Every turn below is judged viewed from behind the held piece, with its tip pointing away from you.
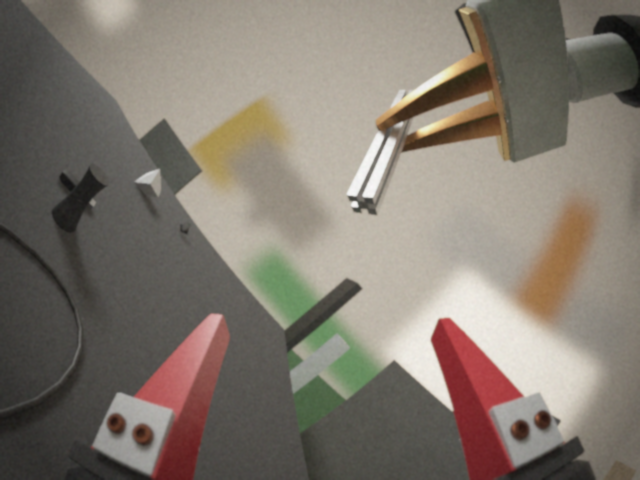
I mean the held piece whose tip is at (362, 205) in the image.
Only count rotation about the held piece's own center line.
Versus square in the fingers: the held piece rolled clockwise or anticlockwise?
Anticlockwise

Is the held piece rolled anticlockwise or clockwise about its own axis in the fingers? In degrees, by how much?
Anticlockwise, 13.4°
